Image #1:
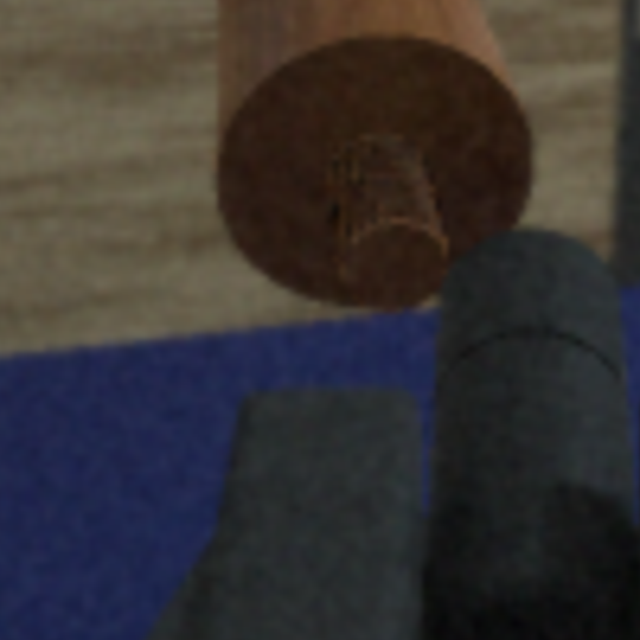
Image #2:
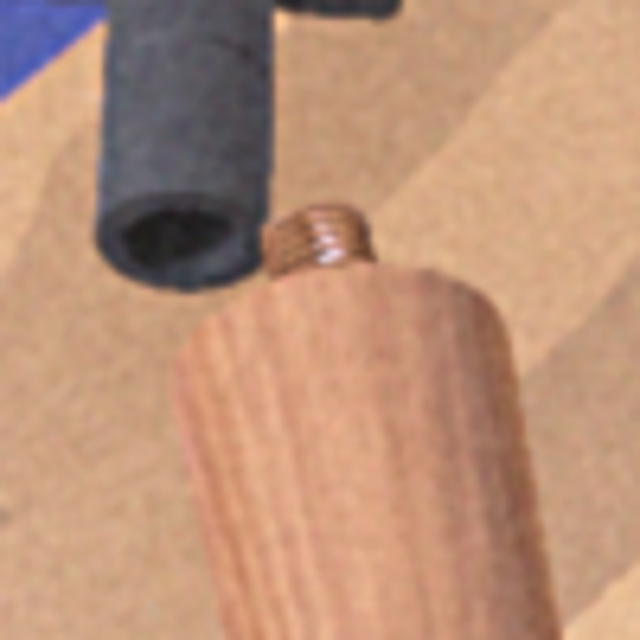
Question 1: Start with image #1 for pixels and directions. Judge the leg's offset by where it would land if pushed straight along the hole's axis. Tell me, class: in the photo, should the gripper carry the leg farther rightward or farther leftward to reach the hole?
It should carry it farther rightward.
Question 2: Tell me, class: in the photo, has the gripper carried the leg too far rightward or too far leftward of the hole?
It has carried it too far leftward.
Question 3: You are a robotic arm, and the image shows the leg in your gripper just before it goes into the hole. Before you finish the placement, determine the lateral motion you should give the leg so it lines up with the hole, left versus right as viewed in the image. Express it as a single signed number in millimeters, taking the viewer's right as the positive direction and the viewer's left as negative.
+9.5 mm
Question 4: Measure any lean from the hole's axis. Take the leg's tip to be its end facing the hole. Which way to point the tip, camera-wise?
Toward the camera.
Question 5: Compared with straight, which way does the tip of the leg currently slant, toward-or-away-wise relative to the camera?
Away from the camera
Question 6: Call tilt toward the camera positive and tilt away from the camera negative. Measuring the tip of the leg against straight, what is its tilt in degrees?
-4.1°
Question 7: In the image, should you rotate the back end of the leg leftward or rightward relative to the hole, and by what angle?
Rightward, 8.7°
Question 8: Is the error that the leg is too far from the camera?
No
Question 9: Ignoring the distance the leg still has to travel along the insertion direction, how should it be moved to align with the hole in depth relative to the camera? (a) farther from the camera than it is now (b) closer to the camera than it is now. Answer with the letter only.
a
